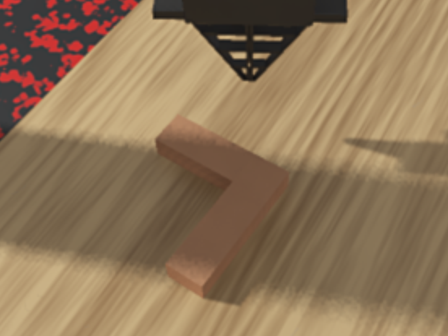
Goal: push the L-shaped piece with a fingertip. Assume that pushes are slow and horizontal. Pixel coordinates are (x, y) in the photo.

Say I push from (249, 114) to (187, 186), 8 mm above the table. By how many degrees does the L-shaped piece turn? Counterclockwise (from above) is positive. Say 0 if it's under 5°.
31
